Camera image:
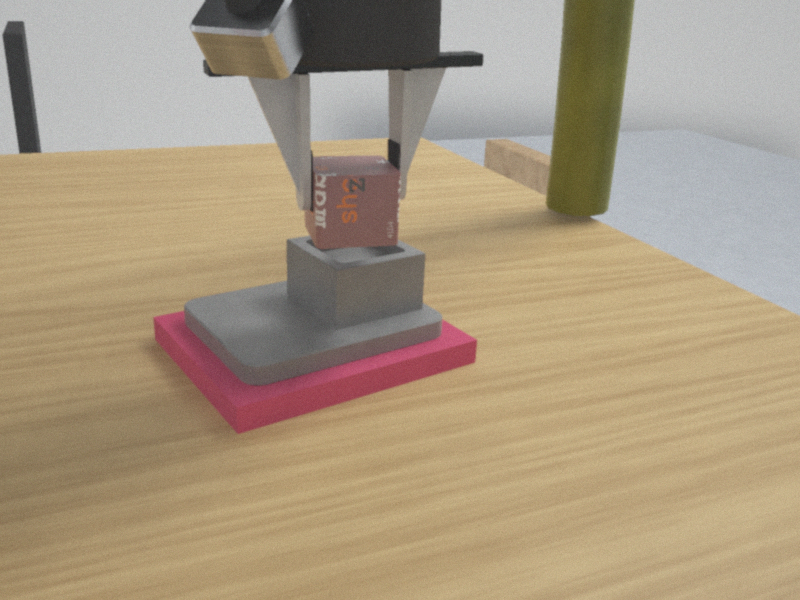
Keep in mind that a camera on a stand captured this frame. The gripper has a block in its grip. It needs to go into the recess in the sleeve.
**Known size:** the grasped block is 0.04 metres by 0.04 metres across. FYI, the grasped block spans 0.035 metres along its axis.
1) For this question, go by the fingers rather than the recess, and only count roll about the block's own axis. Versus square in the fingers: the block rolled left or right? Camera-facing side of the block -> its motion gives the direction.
left
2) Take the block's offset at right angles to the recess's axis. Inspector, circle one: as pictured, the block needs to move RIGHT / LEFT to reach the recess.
Right
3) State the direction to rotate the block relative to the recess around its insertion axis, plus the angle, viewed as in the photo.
counterclockwise, 19°
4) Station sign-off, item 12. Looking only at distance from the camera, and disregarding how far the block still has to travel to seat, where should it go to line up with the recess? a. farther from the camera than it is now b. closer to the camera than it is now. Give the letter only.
a
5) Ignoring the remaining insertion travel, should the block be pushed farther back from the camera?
Yes.
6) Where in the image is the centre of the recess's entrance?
[355, 245]
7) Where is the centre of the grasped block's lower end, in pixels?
[350, 234]
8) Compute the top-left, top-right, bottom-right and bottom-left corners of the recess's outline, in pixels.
[303, 240], [366, 230], [408, 251], [341, 263]
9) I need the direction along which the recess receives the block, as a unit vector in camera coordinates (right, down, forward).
[-0.04, 0.92, 0.38]
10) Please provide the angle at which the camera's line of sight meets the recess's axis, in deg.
71 degrees
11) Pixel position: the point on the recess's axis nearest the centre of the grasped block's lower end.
[355, 213]
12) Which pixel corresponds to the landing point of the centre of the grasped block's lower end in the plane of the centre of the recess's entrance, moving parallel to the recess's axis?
[349, 268]
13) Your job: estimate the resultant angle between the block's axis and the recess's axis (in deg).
0 degrees
